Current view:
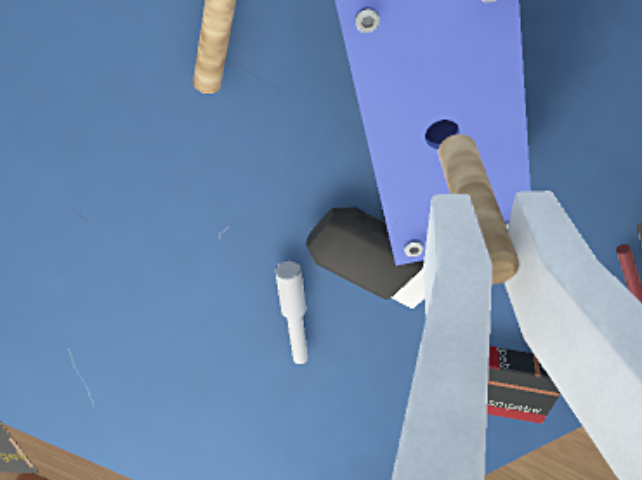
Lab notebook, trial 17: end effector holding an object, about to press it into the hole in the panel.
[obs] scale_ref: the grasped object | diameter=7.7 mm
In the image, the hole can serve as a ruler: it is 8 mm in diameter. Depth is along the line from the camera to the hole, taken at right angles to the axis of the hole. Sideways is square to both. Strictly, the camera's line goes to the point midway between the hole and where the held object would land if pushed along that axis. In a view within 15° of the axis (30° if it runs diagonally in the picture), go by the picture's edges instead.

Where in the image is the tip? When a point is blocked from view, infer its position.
[456, 146]

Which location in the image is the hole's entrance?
[442, 134]

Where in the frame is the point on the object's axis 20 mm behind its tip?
[477, 209]

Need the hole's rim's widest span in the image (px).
36

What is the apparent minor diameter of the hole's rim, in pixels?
29

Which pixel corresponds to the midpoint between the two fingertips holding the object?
[485, 234]

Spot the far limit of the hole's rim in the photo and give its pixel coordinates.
[447, 148]

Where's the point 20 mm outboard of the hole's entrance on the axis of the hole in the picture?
[459, 186]

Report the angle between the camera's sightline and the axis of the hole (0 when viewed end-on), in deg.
35

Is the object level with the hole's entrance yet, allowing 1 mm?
No

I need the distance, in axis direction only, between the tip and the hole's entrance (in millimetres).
17

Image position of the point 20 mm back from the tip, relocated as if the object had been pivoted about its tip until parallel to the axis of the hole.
[476, 207]

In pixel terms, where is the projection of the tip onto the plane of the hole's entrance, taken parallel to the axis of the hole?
[441, 105]

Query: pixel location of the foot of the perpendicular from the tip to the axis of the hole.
[456, 177]

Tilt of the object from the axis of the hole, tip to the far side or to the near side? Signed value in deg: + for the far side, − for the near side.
-2

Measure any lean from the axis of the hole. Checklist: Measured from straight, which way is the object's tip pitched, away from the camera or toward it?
The tip is pitched 2° toward the camera.

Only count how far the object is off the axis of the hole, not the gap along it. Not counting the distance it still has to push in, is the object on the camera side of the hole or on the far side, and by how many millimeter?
On the camera side, 8 mm.

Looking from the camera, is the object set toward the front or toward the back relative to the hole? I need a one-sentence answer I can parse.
It is set toward the front.
